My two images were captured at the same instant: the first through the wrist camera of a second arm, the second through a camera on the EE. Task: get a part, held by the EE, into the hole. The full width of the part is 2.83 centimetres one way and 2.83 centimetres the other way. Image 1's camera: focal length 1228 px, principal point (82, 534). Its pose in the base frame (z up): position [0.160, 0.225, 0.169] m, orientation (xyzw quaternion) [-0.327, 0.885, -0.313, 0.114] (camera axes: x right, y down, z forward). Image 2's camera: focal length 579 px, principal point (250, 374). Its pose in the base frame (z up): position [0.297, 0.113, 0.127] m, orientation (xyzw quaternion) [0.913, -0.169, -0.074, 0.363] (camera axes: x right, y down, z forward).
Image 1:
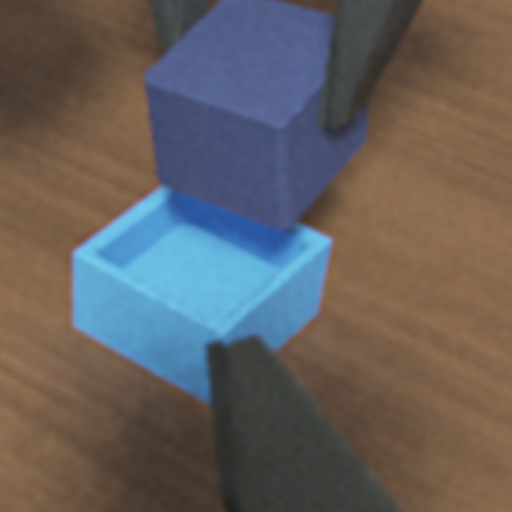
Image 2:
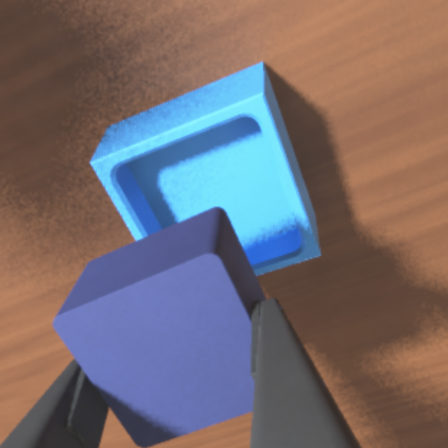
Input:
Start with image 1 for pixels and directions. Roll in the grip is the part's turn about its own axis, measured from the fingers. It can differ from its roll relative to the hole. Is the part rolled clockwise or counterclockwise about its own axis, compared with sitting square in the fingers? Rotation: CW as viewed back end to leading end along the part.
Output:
Counterclockwise
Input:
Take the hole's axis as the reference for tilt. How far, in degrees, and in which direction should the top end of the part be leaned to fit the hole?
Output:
8.7° to the right
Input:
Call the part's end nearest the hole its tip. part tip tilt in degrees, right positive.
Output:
8.7
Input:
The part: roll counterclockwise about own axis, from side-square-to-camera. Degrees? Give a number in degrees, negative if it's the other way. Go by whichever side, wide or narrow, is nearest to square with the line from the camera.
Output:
-35.2
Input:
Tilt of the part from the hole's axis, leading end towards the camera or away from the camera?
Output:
Away
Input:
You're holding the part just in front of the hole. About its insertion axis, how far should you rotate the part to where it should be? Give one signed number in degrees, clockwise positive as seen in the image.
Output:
+2.2°
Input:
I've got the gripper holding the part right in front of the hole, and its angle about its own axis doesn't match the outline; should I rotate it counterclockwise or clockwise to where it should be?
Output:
Rotate it 2.2° clockwise.
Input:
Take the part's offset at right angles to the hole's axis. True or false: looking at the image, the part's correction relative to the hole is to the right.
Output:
False
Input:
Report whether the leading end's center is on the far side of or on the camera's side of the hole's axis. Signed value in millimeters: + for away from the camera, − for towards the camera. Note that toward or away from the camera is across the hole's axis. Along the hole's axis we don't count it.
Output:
1.6
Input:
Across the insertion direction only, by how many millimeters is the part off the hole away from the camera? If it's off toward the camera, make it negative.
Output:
+1.6 mm
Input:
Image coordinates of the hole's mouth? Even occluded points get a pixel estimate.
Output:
(203, 245)
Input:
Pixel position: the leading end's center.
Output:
(261, 160)
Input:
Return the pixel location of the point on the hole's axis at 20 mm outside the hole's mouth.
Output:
(211, 155)
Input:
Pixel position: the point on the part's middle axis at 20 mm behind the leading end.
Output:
(256, 64)
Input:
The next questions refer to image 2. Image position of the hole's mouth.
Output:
(211, 212)
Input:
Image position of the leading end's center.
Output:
(186, 300)
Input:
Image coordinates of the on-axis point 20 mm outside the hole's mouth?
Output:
(205, 266)
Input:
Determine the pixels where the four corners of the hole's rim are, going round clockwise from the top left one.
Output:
(109, 171), (254, 113), (305, 250), (178, 291)
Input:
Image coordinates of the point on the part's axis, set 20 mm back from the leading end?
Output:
(175, 354)
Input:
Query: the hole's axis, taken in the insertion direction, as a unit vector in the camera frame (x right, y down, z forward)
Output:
[0.01, -0.69, 0.72]
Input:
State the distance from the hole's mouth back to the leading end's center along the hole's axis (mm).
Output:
18.9 mm
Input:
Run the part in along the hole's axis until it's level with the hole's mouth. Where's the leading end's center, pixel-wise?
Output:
(194, 247)
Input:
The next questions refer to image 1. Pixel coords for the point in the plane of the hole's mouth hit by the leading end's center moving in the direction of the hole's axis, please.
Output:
(250, 244)
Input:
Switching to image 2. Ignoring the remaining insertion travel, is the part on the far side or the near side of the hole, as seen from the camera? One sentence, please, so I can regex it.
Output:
It is on the far side.
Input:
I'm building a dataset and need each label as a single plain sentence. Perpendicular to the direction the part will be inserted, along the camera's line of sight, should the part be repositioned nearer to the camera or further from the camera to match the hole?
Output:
It should be repositioned nearer to the camera.
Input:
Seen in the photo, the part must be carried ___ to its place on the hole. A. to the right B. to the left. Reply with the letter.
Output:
A
